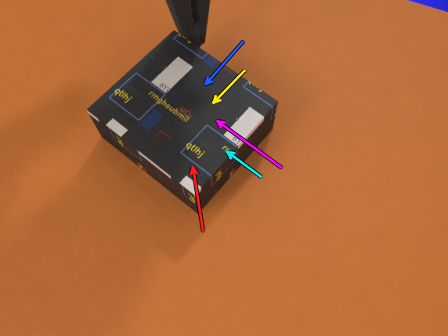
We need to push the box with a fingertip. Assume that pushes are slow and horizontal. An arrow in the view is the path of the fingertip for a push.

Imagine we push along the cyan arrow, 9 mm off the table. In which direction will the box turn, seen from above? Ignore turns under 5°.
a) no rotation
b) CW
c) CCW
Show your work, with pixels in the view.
The push goes from (261, 176) to (227, 151).
In the view, it goes mostly left.
The center of mass is at (185, 120). Projected to the push's height, it's at (186, 126).
The push's line passes through the center of mass.
Pushing left, through the center of mass, slides it with almost no turn.
Answer: a
